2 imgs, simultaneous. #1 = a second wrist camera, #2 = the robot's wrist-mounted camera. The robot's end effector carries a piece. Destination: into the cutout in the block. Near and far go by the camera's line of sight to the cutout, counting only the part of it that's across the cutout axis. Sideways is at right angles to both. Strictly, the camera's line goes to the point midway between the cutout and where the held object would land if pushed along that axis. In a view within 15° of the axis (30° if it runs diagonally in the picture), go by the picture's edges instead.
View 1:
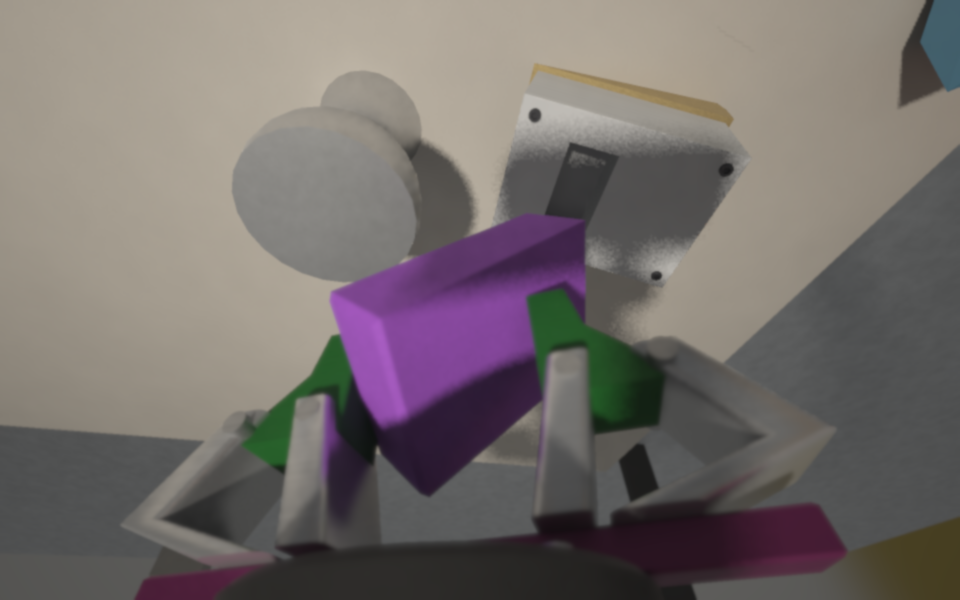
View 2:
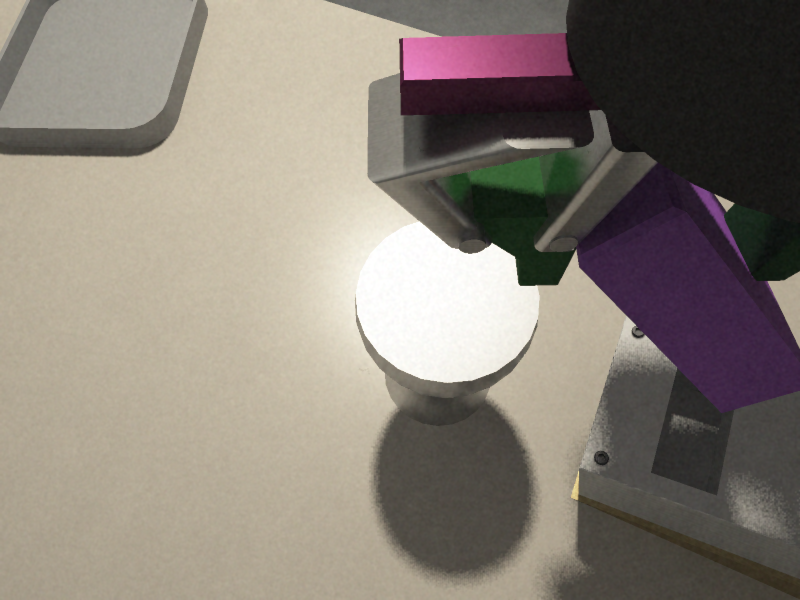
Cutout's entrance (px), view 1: (574, 200)
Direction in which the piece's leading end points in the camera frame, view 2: [0.71, 0.53, 0.46]
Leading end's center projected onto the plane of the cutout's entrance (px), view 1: (572, 194)
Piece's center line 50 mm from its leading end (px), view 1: (410, 380)
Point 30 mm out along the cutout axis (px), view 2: (717, 385)
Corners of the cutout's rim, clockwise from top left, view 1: (569, 141), (619, 156), (577, 249), (536, 237)
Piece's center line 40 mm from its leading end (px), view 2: (654, 222)
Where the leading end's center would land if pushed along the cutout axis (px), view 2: (693, 413)
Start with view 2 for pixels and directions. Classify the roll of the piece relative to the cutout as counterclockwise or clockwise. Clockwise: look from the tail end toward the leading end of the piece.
Counterclockwise
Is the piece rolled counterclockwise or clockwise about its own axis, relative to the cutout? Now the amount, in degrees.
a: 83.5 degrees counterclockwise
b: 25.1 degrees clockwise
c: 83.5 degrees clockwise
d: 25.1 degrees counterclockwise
d
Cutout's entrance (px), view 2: (697, 421)
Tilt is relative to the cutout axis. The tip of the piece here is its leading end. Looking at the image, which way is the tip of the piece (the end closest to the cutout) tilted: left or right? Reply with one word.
right
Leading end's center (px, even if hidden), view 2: (739, 326)
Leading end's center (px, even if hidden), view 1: (559, 288)
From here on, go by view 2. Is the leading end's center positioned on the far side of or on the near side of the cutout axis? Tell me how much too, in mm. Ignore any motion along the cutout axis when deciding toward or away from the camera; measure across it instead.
Far side, 2 mm
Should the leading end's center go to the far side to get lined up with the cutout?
No
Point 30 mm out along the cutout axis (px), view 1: (569, 240)
